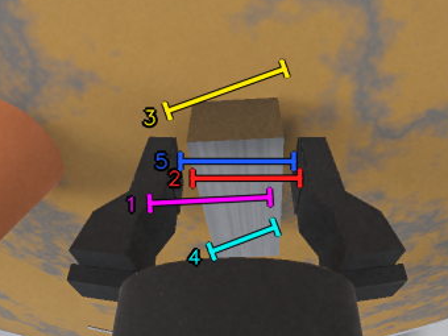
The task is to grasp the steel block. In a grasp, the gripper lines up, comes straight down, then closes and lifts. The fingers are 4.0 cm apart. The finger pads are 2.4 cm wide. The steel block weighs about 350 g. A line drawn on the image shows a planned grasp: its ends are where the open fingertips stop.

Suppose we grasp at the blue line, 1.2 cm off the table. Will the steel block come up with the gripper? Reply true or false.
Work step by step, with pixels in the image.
Open fingertips: (180, 161) and (293, 161)
Way in: clear.
The fingers overlap it by 0.8 cm from their tips.
Width at the pads: 3.0 cm
Once gripped, the pads press on it head-on.
Weight: about 350 g
Center of mass: (242, 192), 2.1 cm horizontally from the middle of where it's gripped
The pads can hold that.
Answer: true
